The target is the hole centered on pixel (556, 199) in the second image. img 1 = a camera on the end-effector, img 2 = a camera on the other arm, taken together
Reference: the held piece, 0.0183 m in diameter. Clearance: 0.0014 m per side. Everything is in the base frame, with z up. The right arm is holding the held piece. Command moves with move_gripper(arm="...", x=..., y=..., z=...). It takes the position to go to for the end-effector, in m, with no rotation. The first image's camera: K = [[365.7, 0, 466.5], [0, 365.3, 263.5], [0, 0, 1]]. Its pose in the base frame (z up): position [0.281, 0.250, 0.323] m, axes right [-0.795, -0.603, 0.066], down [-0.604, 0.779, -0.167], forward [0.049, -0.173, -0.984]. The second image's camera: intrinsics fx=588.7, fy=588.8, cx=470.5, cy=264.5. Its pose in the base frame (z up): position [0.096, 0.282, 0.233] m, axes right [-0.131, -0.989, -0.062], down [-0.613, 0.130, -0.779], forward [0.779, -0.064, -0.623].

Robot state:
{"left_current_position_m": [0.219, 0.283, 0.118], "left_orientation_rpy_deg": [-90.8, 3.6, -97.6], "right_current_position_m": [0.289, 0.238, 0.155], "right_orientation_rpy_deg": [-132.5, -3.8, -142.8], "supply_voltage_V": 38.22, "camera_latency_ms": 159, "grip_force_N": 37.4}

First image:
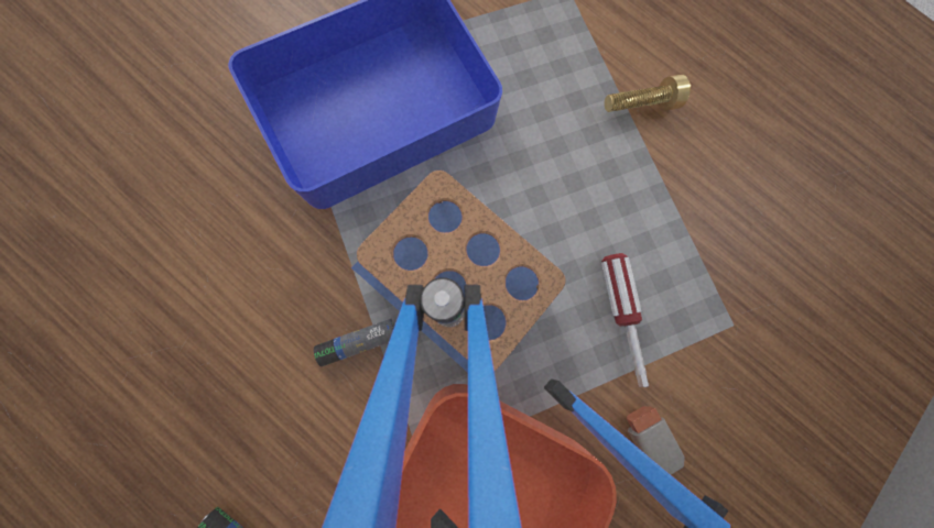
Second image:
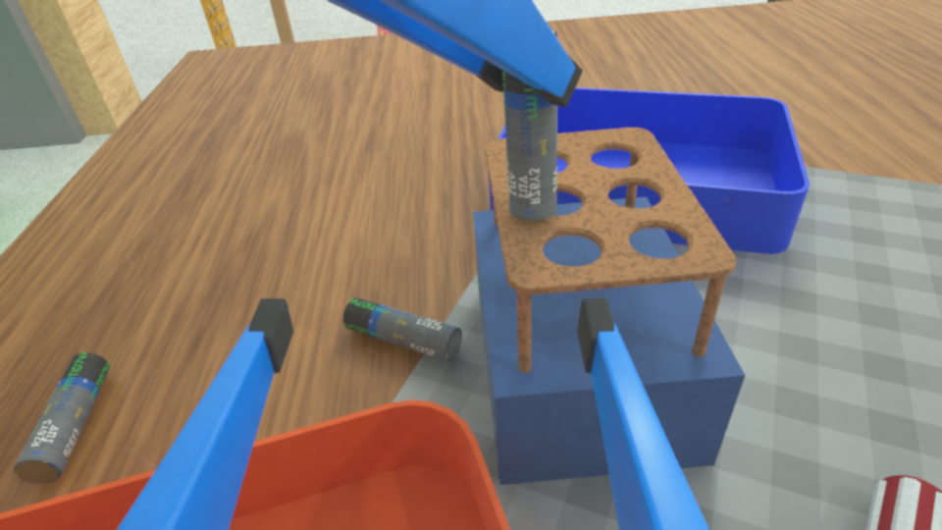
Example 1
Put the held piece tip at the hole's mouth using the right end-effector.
move_gripper(arm="right", x=0.298, y=0.227, z=0.153)
